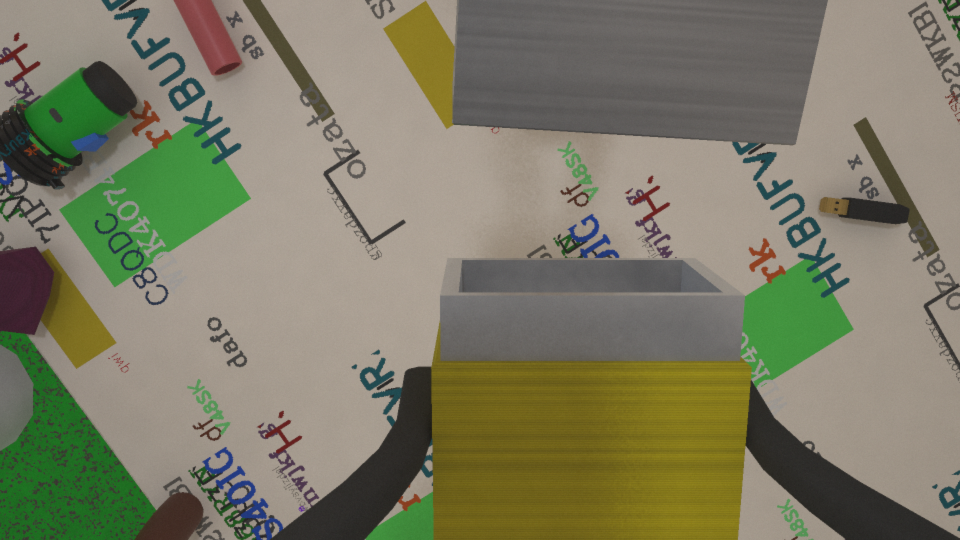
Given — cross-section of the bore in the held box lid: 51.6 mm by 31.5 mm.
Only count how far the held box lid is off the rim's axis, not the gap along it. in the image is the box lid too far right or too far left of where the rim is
too far right

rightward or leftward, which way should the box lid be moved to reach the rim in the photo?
leftward

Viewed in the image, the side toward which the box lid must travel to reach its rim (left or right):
Left

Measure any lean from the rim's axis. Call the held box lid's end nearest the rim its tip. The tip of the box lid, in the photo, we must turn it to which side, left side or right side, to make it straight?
right

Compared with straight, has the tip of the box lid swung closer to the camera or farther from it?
farther

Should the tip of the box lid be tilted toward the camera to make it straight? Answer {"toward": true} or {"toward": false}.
{"toward": true}

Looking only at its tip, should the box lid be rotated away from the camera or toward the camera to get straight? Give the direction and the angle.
Toward the camera, 9°
